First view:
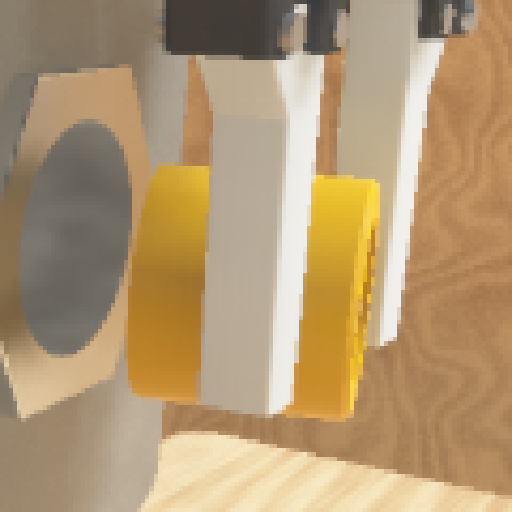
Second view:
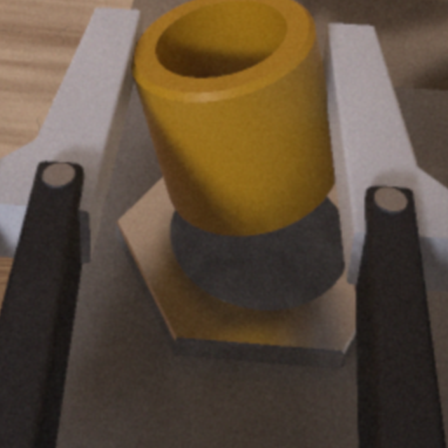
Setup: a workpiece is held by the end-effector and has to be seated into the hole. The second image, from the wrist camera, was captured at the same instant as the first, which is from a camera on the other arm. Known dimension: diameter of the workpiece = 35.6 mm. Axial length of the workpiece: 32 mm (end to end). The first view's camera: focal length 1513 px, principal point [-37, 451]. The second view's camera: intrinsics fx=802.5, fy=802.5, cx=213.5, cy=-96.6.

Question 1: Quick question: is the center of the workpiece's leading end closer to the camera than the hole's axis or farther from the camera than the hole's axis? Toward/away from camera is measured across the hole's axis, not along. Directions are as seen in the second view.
Farther
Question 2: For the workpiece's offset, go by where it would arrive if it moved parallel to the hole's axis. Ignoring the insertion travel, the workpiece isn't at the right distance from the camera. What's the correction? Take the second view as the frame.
Bring it closer to the camera.
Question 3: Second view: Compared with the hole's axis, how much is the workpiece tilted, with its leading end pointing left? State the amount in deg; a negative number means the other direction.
-14
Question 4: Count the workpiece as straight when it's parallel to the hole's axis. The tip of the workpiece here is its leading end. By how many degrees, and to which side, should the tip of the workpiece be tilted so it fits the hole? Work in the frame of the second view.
14° to the left
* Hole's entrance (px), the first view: [78, 240]
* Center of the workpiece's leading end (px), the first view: [152, 282]
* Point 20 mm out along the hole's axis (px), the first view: [197, 257]
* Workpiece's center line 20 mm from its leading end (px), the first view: [284, 294]
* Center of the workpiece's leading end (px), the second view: [252, 167]
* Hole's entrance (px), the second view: [259, 231]
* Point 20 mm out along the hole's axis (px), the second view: [266, 154]
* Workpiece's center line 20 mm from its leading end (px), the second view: [233, 87]
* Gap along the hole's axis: 11.9 mm
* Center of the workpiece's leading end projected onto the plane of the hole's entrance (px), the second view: [248, 211]
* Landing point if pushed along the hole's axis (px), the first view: [84, 271]
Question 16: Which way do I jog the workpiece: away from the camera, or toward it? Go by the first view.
toward
